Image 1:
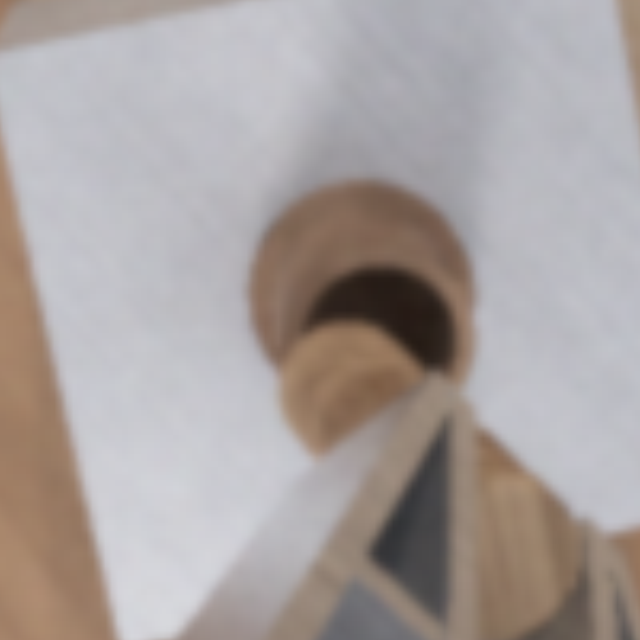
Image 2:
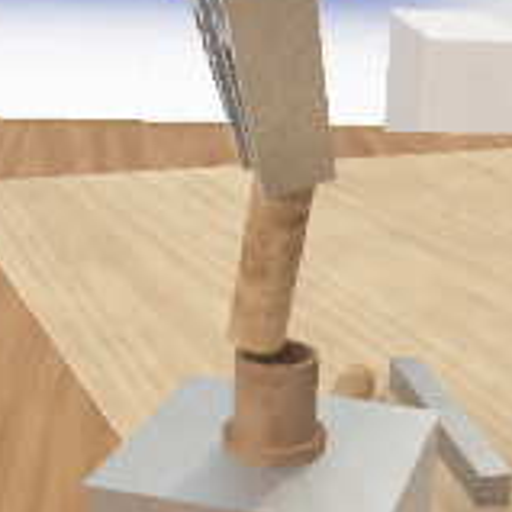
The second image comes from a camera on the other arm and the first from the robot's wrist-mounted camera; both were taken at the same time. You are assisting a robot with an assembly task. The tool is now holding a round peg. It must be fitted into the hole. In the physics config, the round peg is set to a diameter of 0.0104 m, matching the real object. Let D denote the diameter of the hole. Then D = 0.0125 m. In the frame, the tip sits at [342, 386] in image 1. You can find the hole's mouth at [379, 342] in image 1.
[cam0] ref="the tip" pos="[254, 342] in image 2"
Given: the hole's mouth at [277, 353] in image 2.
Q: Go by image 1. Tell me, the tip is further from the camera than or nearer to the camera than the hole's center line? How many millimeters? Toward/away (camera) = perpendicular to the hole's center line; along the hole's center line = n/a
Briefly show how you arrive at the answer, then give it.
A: Image 1: tip at [342, 386], hole at [379, 342]
Image 2: tip at [254, 342], hole at [277, 353]
Let g be the gap along the axis, d the offset away from image 1's camera, and s the offset to the right in image 1
s ≈ -3.8 mm
In image 1 it looks 2.2 mm out along the axis: 0.26 g + 0.96 d + 0.04 s = 2.2
In image 2 it looks 1.8 mm out along the axis: 0.93 g - 0.36 d - 0.07 s = 1.8
Solving: g = 2.4 mm, d = 1.8 mm
=> 1.8 mm further

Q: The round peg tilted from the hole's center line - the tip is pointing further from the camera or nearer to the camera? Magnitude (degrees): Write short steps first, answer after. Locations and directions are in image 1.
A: Tip at [342, 386]
30 mm back along its center line: [450, 504]
If it were straight, that would be at [377, 509]
The difference has a component of 21.3 px further from the camera
At about 14.69 px/mm, that's 21.3 / 14.69 = 1.4 mm
Its back end leans asin(1.4 / 30) = 3° that way, so its tip points nearer to the camera
=> 3° nearer

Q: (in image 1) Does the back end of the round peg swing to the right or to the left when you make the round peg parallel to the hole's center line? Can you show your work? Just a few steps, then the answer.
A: Tip at [342, 386]
30 mm back along its center line: [450, 504]
If it were straight, that would be at [377, 509]
The difference has a component of 70.7 px to the right
At about 15.38 px/mm, that's 70.7 / 15.38 = 4.6 mm
Its back end leans asin(4.6 / 30) = 9° that way, so its tip points to the left
=> left
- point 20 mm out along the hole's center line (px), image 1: [405, 413]
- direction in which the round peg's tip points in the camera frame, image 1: [-0.29, -0.13, 0.95]
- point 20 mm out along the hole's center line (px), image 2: [280, 246]
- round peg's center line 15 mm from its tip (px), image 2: [268, 265]
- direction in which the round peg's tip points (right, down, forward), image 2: [-0.19, 0.86, 0.48]
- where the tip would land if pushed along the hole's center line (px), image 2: [254, 354]
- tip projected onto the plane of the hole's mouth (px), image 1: [339, 378]

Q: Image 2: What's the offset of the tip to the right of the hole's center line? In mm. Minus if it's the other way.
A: -4.1

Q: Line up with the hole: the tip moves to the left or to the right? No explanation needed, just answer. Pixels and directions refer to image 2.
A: right
